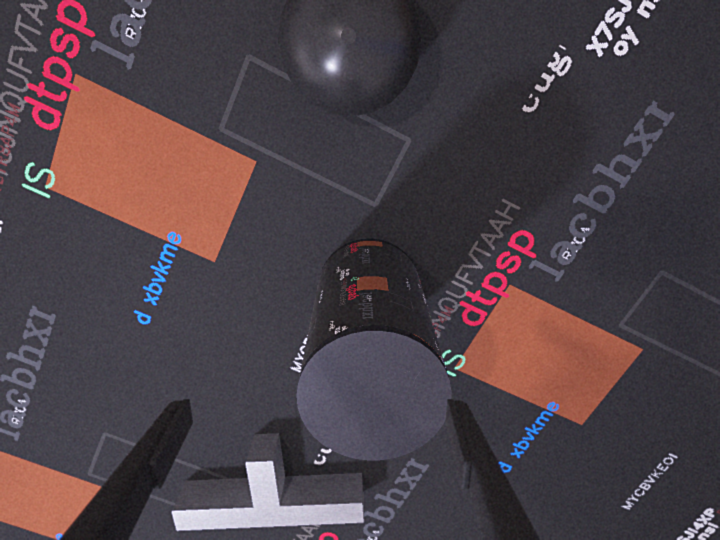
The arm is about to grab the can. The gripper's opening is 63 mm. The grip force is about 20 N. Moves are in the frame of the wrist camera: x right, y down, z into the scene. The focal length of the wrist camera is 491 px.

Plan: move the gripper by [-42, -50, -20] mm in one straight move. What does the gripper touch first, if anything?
Nothing

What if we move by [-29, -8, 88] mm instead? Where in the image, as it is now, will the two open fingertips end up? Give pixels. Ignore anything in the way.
[194, 332] and [342, 332]
